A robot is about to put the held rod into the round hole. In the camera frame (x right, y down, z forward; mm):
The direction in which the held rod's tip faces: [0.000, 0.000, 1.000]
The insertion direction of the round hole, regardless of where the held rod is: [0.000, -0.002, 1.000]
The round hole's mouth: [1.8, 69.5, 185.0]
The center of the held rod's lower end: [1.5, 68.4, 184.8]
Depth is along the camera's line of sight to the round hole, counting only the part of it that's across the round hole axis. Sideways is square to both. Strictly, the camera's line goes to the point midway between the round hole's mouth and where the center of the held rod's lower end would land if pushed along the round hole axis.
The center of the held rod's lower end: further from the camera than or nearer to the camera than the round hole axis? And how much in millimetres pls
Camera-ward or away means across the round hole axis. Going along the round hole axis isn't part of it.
Nearer, 1 mm
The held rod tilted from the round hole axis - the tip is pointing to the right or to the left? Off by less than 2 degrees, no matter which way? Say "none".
none
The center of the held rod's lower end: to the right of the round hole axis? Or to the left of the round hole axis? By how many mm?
0 mm
